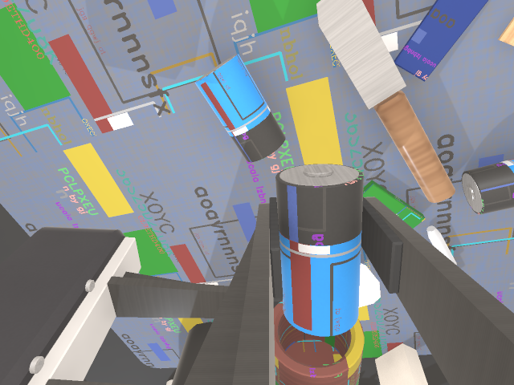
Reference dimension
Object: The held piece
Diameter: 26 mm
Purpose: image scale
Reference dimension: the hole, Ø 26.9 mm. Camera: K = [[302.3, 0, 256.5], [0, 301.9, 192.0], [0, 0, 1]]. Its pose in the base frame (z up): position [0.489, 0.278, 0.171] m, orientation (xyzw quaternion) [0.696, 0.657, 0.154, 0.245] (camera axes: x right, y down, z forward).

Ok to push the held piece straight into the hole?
No. Tilt the held piece's rear end 10 degrees closer to the camera, pivoting on its tip. Move the held piece 2 mm left and 1 mm closer to the camera. Then push it straight in.
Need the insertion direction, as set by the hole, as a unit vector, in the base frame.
[1.00, 0.00, 0.07]
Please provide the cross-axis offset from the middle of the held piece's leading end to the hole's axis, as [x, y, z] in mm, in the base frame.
[0.0, -2.1, 0.6]
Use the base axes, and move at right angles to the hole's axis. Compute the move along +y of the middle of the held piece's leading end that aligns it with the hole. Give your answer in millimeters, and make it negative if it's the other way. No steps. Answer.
-2
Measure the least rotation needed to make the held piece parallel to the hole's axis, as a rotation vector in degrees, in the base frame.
[0, 10, -1]
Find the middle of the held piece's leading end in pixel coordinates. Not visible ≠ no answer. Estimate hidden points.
[319, 309]
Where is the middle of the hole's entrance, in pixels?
[313, 328]
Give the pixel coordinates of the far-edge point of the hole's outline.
[314, 299]
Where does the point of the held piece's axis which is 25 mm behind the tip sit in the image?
[319, 246]
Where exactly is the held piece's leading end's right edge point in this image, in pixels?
[358, 311]
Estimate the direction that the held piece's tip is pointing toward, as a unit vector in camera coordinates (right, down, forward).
[0.08, 0.94, 0.32]
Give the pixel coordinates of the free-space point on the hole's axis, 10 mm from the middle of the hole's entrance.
[313, 309]
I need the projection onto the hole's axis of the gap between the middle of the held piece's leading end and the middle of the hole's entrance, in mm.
10
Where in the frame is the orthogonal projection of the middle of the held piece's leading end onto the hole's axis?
[313, 310]
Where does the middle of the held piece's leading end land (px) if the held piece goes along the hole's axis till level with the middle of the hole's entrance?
[319, 327]
